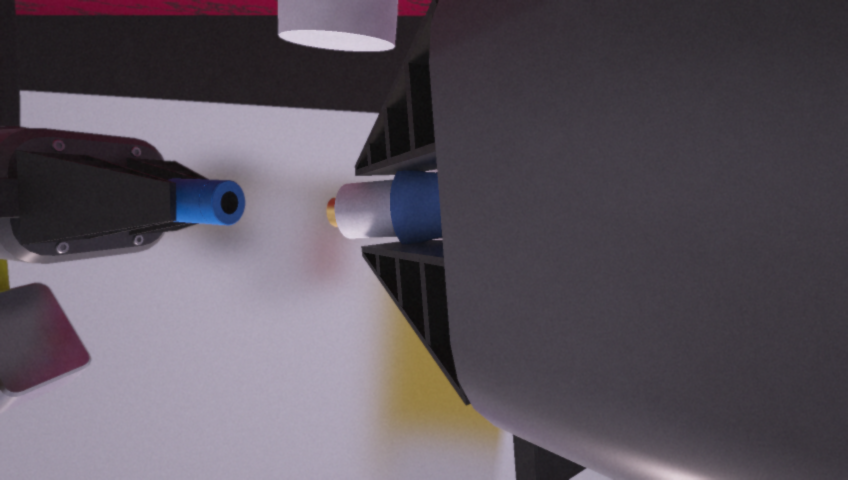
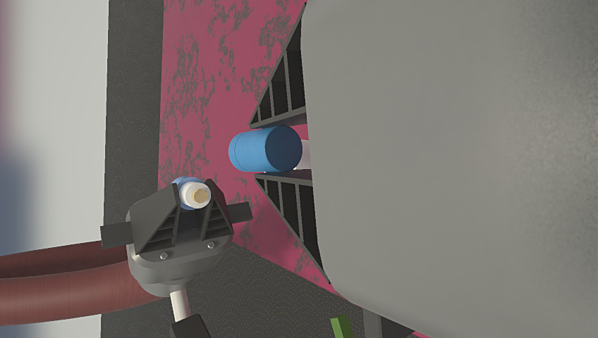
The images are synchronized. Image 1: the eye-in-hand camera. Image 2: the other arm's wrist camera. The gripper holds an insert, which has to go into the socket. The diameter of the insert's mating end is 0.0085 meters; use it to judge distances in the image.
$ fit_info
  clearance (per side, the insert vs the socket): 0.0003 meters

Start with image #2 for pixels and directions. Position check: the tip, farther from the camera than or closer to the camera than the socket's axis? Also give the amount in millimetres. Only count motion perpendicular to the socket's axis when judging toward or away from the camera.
Farther, 4.4 mm

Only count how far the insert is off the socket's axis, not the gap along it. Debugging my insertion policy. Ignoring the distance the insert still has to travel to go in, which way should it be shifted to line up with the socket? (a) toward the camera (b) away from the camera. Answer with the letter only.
a

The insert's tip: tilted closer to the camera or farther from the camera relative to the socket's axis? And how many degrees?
Closer, 5.6 degrees

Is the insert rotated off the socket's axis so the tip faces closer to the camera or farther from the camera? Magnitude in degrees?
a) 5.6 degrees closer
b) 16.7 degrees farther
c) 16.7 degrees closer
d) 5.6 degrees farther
a
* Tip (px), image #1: (334, 211)
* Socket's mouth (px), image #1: (229, 202)
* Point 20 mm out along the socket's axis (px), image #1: (270, 204)
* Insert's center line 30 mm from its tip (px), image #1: (430, 205)
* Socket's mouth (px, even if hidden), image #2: (246, 152)
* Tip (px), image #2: (200, 196)
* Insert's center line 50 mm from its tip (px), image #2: (182, 190)
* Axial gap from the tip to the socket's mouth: 63.5 mm
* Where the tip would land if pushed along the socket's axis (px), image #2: (252, 205)
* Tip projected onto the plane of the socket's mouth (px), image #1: (176, 203)
